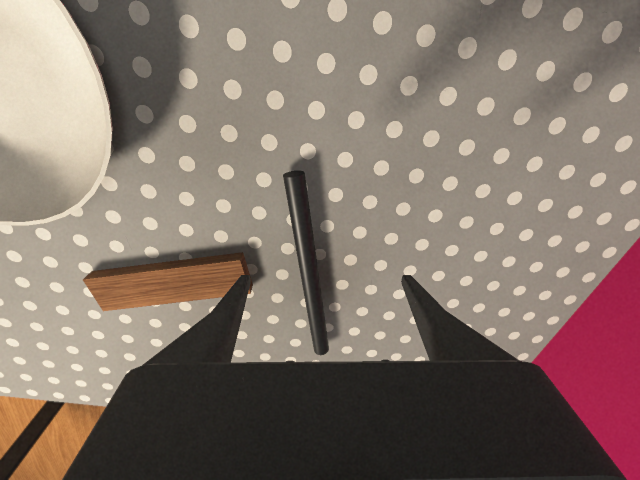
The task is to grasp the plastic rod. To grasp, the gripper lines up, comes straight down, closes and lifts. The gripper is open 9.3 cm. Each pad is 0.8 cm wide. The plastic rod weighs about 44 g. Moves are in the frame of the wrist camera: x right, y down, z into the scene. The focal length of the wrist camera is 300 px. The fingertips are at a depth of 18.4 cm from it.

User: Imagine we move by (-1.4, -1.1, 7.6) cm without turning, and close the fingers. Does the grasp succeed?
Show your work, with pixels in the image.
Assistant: Open fingertips: (254, 255) and (361, 255)
Their height above the table: 2.2 cm
Way in: clear.
Between the pads: nothing. They close 0.5 cm short of it.
Answer: No
